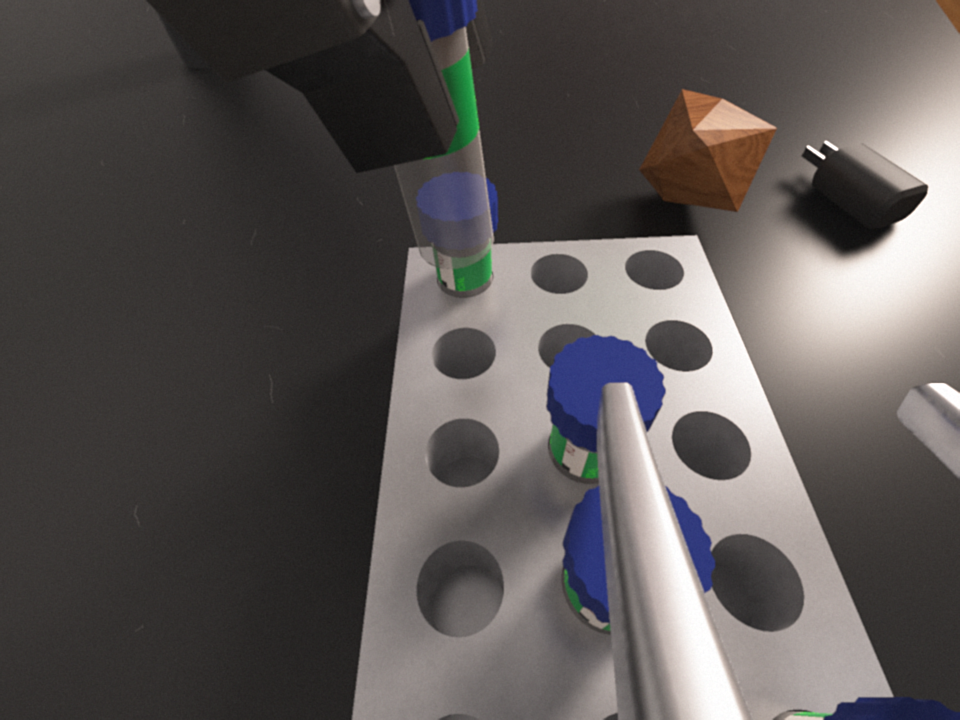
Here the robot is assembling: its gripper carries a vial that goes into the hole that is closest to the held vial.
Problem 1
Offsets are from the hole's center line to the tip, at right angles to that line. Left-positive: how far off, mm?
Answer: -1.9 mm

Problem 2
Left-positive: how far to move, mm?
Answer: 1.9 mm

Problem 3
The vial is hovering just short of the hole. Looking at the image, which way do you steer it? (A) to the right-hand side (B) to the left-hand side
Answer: B

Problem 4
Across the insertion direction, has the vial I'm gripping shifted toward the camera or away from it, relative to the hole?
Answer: It has shifted away from the camera.

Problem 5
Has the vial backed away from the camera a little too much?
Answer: Yes

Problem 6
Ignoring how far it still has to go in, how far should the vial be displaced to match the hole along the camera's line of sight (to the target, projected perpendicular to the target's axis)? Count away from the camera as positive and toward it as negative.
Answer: -7.9 mm

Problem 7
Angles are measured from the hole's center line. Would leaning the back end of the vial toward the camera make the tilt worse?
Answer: No

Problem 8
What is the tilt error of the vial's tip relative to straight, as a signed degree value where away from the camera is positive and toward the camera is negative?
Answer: -1.8°

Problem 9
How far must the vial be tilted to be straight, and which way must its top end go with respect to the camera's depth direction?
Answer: 1.8 degrees, top end toward the camera

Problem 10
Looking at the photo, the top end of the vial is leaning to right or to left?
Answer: left

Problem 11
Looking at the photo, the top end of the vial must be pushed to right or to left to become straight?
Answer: right
